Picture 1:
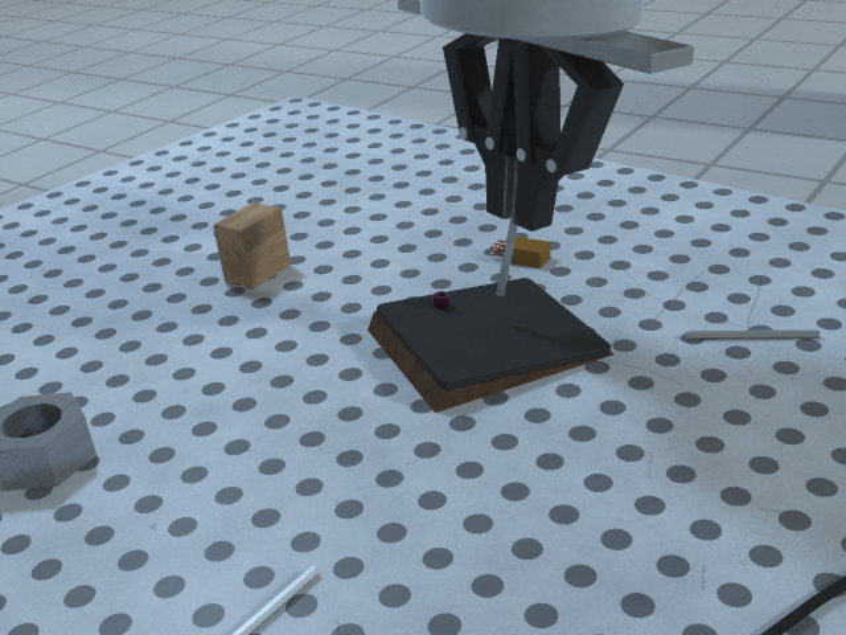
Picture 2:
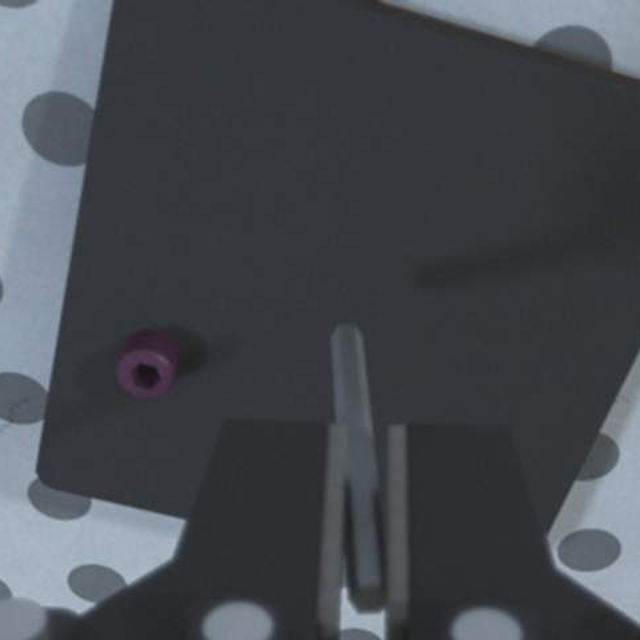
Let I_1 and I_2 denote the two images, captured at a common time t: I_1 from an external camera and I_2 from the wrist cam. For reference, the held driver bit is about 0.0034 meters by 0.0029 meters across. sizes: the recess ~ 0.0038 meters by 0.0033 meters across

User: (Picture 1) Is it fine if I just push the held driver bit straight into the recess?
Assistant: Not yet. Swing the held driver bit's tail end 7° left, pivoting on its tip. Twist it 15° clockwise, as seen from its tail end. Shift the held driver bit 23.0 mm left and 11.1 mm away from the camera. Then guide it straight in.
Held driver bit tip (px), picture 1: (499, 295)
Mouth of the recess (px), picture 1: (441, 294)
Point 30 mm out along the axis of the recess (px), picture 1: (443, 224)
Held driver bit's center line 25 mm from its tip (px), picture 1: (511, 235)
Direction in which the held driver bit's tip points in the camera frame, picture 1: [-0.14, 0.89, 0.43]
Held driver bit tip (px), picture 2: (346, 336)
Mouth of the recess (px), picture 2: (145, 376)
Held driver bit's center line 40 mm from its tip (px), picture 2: (364, 538)
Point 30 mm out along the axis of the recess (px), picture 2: (101, 542)
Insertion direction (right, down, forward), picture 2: [0.02, -0.63, 0.78]
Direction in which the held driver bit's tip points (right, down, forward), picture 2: [-0.04, -0.53, 0.85]
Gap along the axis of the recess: 5.9 mm
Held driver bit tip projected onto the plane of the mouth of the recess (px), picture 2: (347, 308)
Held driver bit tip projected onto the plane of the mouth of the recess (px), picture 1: (499, 308)
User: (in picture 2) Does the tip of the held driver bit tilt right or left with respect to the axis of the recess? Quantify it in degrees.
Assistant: Left, 2°
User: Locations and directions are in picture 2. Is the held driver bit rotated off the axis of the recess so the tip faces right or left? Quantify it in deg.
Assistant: Left, 2°
